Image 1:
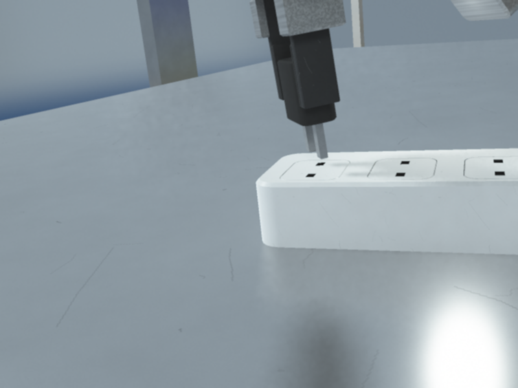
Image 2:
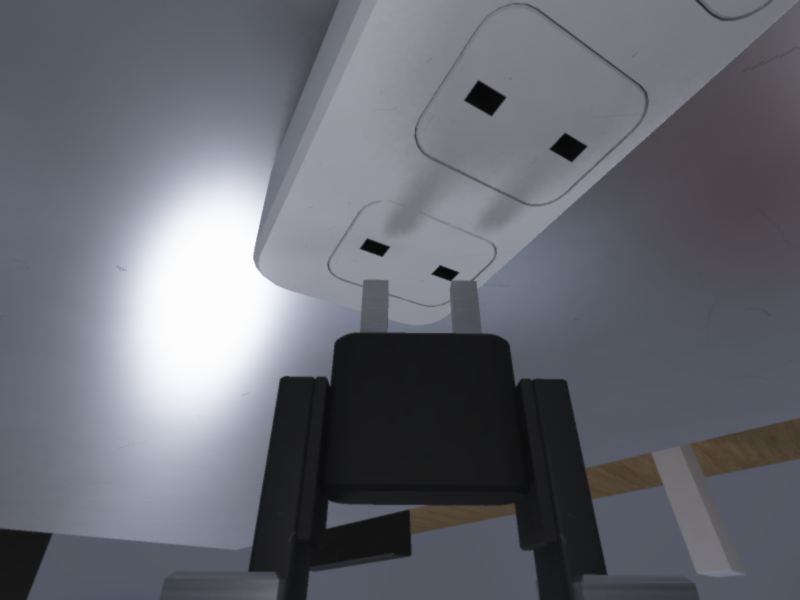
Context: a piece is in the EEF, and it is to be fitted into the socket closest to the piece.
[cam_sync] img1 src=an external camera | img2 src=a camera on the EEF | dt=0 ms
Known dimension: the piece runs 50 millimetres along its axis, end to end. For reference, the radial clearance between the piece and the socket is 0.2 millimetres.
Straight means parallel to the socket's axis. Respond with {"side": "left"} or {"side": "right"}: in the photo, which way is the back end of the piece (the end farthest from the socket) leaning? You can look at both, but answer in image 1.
{"side": "left"}

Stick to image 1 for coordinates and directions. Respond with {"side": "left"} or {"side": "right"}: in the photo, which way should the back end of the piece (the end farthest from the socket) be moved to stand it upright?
{"side": "right"}

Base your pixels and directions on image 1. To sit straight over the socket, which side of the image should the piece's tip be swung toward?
Left

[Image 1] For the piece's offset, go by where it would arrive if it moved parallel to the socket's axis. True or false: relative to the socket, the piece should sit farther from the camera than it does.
True

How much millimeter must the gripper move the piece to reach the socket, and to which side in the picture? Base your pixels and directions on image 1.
1 mm to the left

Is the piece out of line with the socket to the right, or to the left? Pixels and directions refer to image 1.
right

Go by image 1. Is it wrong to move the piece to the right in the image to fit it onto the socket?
Yes
